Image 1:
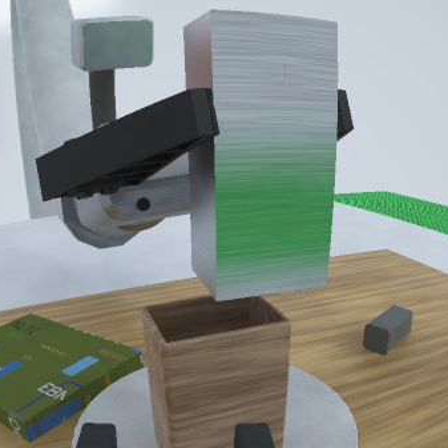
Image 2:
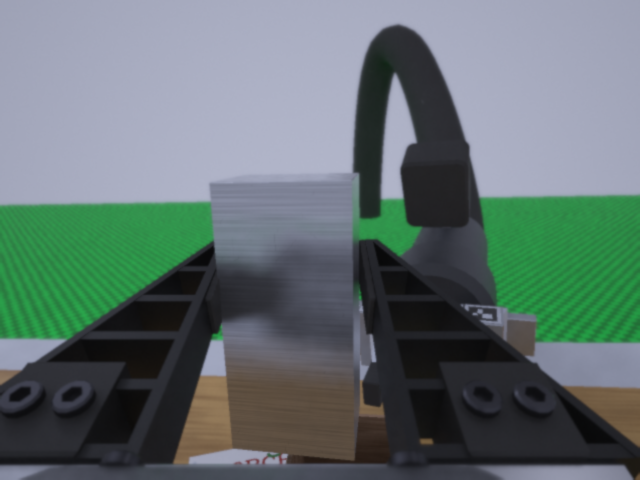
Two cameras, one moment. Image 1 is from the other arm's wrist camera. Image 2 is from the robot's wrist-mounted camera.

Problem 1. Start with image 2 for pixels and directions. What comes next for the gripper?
Tilt the held piece's top 4 degrees nearer to the camera, pivoting on its tip. Roll it 2 degrees anticlockwise, as seen from its top. Move the held piece 14.3 mm to the right. Then slide it straight in.
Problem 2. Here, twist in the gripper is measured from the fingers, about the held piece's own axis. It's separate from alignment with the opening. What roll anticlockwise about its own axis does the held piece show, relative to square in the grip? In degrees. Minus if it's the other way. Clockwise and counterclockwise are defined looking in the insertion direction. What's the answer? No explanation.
-9
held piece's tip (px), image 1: [257, 277]
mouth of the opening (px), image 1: [213, 313]
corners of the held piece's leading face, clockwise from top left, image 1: [191, 269], [288, 258], [326, 287], [216, 302]
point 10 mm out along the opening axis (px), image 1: [211, 279]
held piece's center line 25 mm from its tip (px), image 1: [259, 191]
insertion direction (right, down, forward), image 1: [0.07, 0.91, 0.41]
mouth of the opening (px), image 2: [351, 445]
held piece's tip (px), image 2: [301, 424]
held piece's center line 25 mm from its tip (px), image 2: [297, 344]
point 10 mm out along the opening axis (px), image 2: [351, 417]
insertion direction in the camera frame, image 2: [0.03, 0.96, 0.29]
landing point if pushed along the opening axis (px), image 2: [302, 446]
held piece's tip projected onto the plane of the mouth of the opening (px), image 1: [256, 303]
